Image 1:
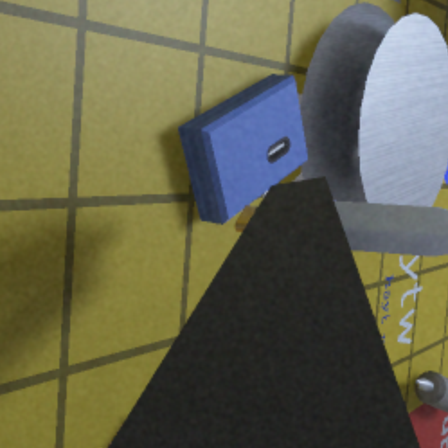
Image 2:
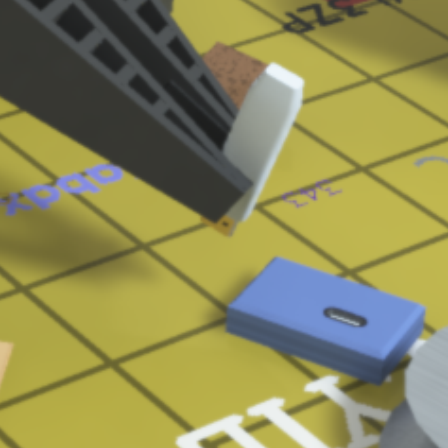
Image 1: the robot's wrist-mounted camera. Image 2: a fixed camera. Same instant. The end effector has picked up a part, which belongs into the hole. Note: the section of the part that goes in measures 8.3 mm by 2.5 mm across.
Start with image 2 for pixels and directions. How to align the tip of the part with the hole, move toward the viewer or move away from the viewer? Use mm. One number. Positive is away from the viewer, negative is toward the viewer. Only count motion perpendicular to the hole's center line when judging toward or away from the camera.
-12
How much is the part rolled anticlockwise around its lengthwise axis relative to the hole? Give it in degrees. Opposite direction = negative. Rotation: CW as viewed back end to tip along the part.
4
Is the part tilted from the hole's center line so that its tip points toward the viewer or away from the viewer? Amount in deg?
Away, 12°
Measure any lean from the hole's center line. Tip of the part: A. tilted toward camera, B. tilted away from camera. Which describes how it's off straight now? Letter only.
B
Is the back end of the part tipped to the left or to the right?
right
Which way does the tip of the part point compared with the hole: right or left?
Left
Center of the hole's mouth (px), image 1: (278, 149)
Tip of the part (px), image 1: (240, 218)
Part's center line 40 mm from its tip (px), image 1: (428, 230)
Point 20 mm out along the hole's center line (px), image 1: (346, 156)
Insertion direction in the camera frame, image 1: [-0.83, -0.13, 0.54]
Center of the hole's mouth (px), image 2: (345, 317)
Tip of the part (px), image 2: (216, 227)
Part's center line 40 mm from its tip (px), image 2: (273, 101)
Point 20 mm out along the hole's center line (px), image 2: (354, 241)
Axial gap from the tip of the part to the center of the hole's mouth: 13 mm
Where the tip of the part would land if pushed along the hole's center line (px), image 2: (212, 273)
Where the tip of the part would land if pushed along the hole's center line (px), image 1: (197, 210)
